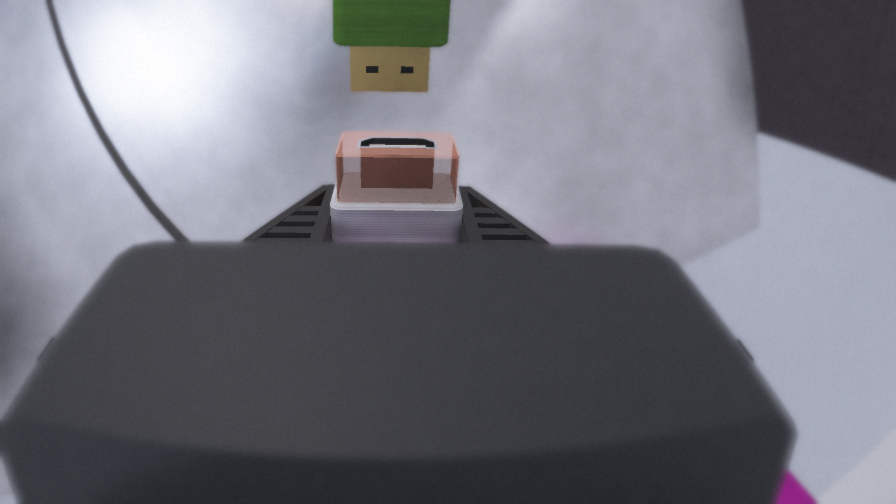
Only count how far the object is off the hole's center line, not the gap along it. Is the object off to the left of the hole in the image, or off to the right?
It's off to the left.
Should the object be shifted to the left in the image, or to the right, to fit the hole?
It should be shifted to the right.
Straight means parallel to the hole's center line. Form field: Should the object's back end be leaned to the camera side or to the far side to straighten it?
The back end should be leaned 3° to the far side.
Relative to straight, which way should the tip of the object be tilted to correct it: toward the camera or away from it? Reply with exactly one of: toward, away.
toward
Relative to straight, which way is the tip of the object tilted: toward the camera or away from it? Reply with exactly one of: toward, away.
away
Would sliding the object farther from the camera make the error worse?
No
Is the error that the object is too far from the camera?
No
